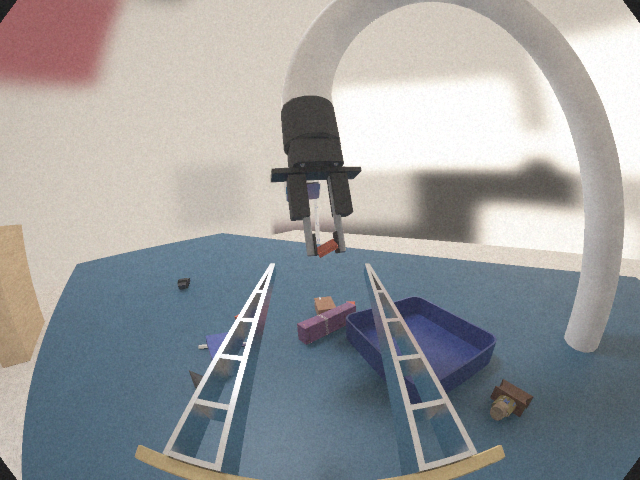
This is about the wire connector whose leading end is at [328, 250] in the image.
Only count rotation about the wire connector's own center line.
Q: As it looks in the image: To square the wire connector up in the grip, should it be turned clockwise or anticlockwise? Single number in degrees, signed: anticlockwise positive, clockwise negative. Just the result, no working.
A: -24.9
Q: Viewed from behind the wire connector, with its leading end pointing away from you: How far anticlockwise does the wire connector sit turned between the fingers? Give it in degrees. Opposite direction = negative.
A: -24.9
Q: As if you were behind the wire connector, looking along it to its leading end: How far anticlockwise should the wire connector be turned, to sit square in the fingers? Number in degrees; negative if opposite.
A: +24.9
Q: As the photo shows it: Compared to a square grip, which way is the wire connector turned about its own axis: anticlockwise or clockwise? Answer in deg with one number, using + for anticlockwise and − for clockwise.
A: +24.9
